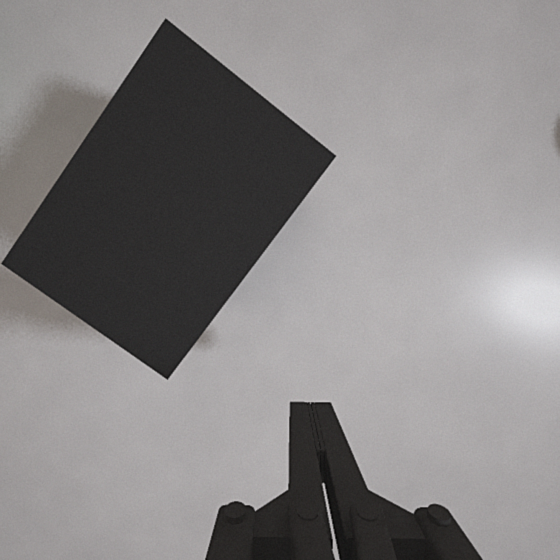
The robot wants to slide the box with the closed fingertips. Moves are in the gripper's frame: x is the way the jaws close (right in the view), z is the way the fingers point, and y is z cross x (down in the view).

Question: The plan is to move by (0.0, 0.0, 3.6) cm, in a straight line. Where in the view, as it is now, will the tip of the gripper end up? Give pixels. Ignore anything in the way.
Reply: (302, 376)

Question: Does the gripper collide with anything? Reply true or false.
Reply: false

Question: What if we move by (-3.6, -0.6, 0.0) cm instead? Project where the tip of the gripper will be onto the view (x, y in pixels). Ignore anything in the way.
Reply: (211, 398)

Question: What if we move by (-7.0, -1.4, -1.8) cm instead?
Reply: (90, 398)
